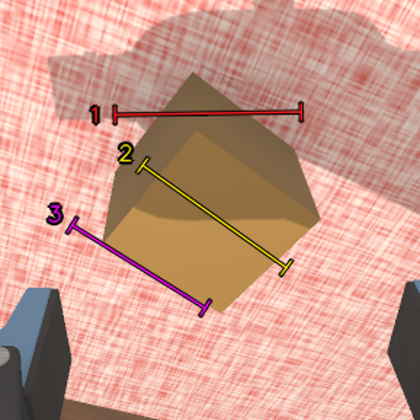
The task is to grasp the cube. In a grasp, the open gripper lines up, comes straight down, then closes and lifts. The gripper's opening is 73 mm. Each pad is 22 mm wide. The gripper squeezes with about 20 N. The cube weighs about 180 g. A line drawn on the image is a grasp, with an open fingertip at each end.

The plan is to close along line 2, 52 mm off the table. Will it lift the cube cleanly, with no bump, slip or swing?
Yes
